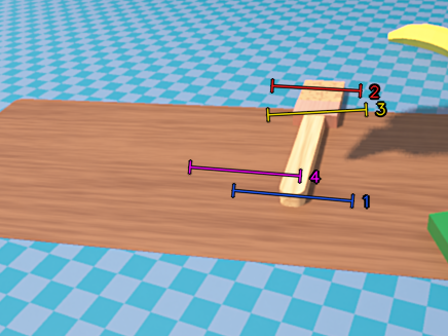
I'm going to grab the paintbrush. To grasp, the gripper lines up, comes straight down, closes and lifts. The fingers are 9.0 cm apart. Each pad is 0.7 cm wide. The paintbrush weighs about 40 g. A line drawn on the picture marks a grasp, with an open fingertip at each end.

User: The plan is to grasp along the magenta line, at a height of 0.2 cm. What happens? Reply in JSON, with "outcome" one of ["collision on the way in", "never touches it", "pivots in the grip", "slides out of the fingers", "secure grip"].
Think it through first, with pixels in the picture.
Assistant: Open fingertips: (190, 167) and (300, 175)
Way in: a finger hits the paintbrush at (299, 168).
Answer: {"outcome": "collision on the way in"}
